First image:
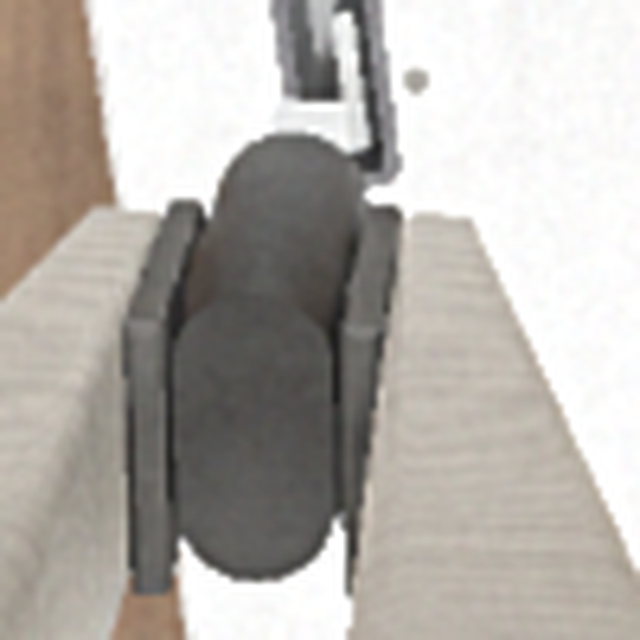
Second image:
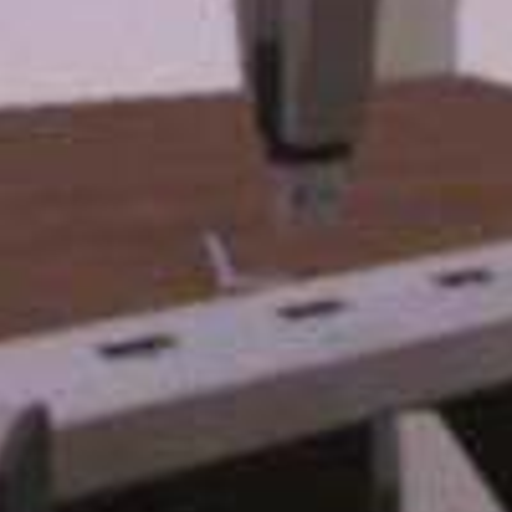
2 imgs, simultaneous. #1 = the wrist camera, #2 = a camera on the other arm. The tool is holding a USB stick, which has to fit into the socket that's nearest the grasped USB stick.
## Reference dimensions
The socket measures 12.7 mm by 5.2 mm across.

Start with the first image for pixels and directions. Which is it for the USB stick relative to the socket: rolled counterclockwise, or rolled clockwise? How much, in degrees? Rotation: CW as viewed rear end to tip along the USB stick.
clockwise, 7°
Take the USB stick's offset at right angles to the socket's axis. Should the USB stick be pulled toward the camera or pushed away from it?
pulled
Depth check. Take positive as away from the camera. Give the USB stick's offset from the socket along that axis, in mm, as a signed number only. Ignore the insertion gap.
+0.8
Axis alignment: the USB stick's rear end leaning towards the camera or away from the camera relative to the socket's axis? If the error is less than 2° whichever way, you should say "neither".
neither
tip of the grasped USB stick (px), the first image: [312, 193]
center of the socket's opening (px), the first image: [336, 87]
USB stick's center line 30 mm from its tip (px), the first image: [261, 410]
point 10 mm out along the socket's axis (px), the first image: [324, 138]
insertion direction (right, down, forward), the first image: [0.00, -0.30, 0.95]
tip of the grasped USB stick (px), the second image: [308, 221]
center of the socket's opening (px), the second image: [312, 309]
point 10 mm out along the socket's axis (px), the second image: [312, 259]
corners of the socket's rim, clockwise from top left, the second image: [277, 311], [331, 300], [347, 307], [292, 319]
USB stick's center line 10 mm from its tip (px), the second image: [308, 169]
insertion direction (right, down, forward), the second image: [-0.01, 0.95, 0.31]
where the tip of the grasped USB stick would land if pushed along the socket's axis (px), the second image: [308, 310]
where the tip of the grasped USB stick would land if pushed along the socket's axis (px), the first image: [334, 99]
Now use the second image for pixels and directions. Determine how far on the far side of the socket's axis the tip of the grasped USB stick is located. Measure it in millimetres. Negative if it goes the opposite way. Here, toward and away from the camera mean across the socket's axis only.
-0.3
